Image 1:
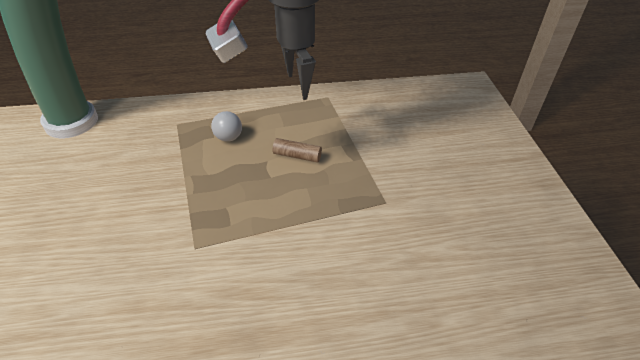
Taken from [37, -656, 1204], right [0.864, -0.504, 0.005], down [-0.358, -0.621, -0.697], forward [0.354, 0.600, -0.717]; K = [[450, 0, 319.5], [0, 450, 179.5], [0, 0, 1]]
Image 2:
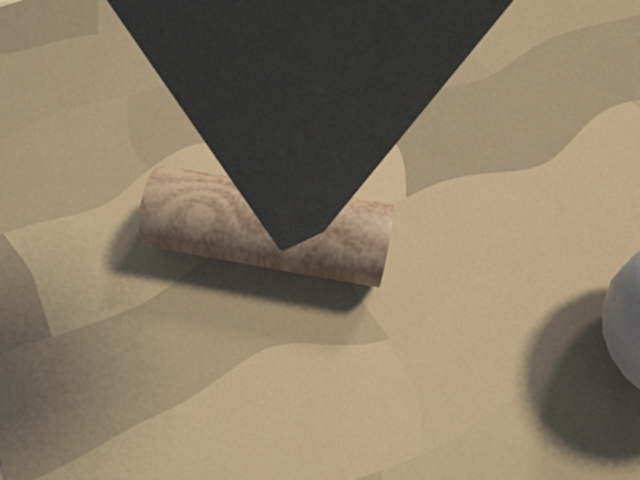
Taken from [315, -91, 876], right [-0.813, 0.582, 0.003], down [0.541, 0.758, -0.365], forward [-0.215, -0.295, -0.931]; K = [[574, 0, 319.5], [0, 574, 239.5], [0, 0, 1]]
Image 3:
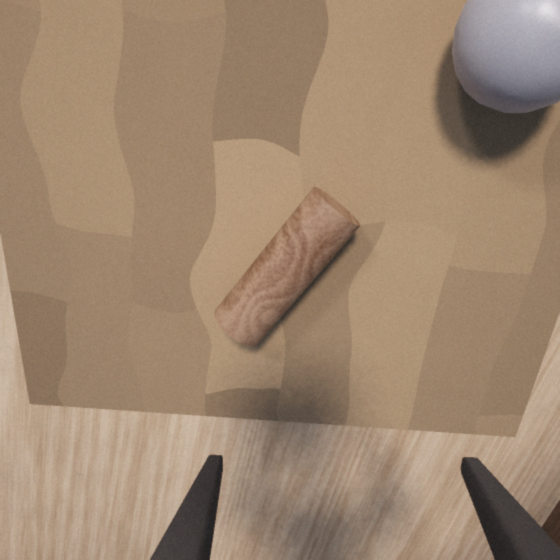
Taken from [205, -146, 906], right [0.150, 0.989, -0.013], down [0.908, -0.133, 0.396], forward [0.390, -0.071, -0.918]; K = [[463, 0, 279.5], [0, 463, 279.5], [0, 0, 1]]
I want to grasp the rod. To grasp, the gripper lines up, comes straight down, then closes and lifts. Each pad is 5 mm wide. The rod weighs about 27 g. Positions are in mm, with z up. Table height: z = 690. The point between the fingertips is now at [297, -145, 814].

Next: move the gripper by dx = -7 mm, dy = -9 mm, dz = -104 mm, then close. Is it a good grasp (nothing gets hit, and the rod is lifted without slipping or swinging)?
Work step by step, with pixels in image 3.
Open fingertips: [229, 281] and [363, 282]
Their height above the table: 20 mm
Way in: clear.
The fingers overlap it by 7 mm from their tips.
They meet a corner or a slope.
That's too steep for friction to hold.
Answer: No

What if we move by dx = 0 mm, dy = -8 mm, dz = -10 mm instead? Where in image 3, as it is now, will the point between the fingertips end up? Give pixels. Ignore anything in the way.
[308, 437]

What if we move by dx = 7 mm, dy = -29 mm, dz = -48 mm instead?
[249, 386]

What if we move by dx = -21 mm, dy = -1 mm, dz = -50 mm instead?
[317, 306]

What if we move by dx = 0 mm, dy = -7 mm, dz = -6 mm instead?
[313, 448]
